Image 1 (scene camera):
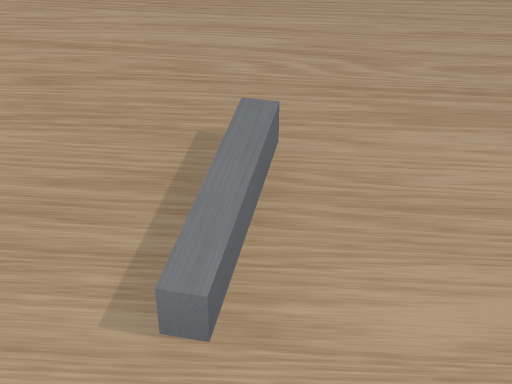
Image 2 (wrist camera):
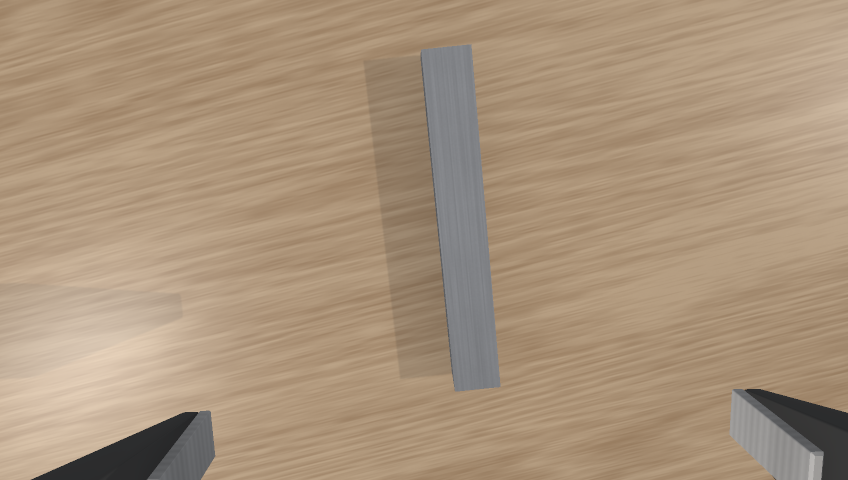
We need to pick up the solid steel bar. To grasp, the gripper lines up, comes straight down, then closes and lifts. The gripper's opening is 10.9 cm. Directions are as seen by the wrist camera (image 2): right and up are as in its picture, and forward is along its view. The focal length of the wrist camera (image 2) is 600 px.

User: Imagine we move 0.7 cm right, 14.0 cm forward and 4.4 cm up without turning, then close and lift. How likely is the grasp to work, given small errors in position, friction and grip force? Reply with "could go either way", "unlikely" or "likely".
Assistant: could go either way

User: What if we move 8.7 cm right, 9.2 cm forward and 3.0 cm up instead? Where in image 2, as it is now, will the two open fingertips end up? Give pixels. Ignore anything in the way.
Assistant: (542, 268) and (840, 257)

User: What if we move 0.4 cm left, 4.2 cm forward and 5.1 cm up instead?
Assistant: (250, 201) and (637, 186)

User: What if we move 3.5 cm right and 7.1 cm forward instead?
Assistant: (395, 363) and (725, 350)

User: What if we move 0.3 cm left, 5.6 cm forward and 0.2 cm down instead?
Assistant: (269, 380) and (626, 365)

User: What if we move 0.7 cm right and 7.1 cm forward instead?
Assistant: (309, 363) and (639, 349)
